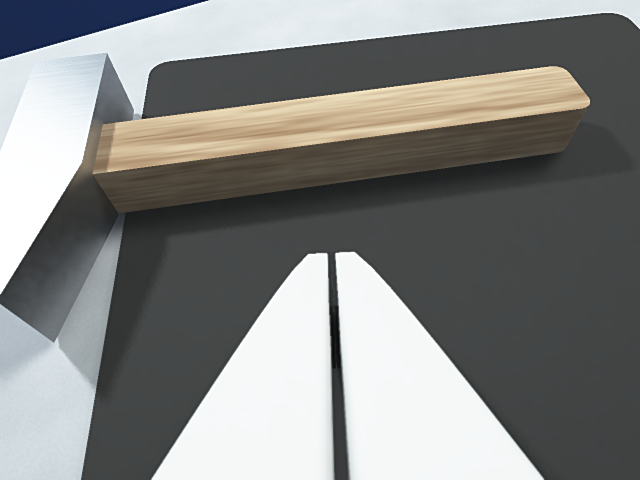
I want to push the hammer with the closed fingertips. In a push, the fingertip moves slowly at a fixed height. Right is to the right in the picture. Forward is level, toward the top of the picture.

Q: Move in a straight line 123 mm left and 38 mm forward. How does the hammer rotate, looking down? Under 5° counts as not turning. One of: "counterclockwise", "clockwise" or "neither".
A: clockwise

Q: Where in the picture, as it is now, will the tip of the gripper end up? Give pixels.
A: [12, 199]

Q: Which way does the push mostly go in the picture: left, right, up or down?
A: left

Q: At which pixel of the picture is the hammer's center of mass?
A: [96, 158]
